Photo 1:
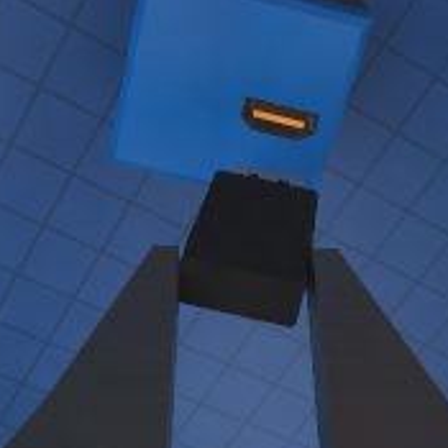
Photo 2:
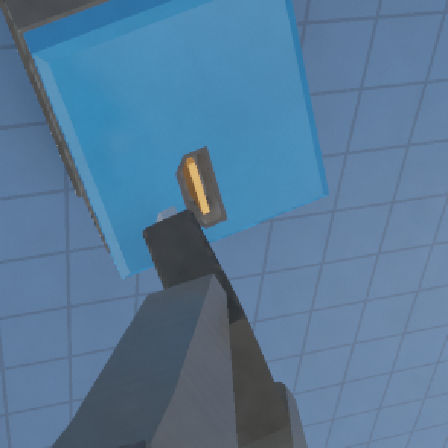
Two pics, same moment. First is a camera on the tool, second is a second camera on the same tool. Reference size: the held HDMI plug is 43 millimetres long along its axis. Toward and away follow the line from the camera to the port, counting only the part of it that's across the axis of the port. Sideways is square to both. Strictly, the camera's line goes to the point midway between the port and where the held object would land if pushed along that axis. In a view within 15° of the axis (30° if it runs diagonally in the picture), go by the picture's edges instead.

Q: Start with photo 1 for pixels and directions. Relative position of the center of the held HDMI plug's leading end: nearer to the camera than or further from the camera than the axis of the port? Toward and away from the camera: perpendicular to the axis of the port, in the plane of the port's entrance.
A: further
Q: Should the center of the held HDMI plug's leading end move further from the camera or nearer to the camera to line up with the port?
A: nearer
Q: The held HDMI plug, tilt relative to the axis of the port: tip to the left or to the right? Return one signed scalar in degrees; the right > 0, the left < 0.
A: 7
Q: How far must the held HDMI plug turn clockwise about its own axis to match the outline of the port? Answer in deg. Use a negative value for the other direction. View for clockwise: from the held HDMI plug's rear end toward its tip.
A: 5
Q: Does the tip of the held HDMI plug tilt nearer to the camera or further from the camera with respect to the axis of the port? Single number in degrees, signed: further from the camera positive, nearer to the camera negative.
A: -1
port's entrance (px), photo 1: [278, 120]
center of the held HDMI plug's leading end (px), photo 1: [268, 179]
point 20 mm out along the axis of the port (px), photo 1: [281, 152]
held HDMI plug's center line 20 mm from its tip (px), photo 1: [256, 224]
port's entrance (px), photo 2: [200, 190]
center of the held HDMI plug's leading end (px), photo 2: [176, 243]
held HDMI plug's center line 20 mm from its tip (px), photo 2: [202, 300]
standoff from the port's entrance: 13.1 mm
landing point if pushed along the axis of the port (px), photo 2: [156, 208]
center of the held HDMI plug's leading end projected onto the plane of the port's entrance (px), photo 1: [268, 157]
